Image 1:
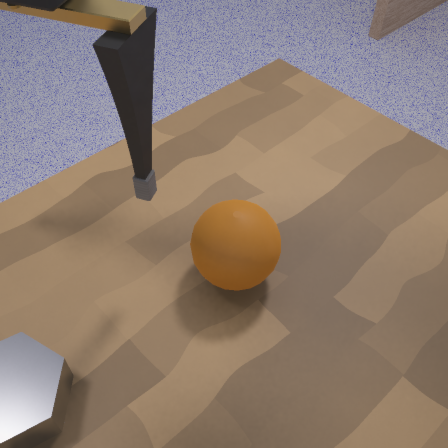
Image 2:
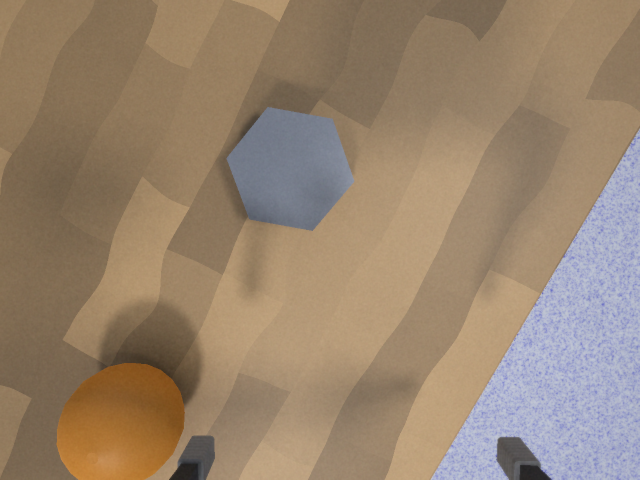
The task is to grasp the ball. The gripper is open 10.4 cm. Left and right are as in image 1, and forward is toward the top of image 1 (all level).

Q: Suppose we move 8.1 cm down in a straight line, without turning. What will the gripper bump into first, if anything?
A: The table
